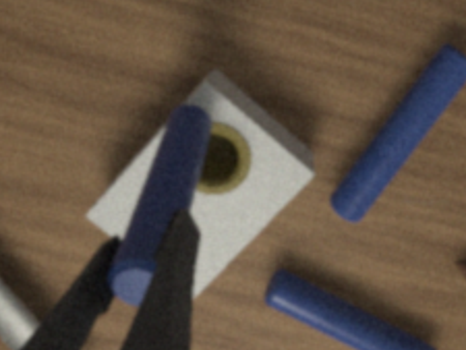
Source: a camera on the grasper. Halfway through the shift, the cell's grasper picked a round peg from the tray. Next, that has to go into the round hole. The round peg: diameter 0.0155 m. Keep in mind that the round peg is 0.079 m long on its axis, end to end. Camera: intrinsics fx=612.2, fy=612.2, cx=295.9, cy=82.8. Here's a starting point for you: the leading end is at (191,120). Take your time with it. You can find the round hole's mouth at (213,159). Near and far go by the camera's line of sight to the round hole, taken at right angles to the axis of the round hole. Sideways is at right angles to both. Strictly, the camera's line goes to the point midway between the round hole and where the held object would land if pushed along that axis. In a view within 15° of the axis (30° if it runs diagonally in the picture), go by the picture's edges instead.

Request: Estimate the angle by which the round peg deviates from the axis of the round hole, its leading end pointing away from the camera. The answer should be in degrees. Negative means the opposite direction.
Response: -13
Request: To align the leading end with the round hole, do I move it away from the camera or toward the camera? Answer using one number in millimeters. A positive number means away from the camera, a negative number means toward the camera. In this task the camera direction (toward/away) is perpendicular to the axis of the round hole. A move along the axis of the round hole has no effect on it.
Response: 10.7
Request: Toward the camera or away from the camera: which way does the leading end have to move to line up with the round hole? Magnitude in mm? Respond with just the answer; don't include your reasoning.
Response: Away, 10.7 mm
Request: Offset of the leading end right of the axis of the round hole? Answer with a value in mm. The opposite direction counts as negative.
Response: -13.0
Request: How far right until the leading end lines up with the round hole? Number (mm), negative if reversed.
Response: 13.0
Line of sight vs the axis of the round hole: 22°
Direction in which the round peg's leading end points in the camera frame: [0.01, -0.46, 0.89]
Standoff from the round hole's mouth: 1.6 mm
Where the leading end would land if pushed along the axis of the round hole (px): (192,119)
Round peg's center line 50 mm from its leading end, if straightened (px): (161,173)
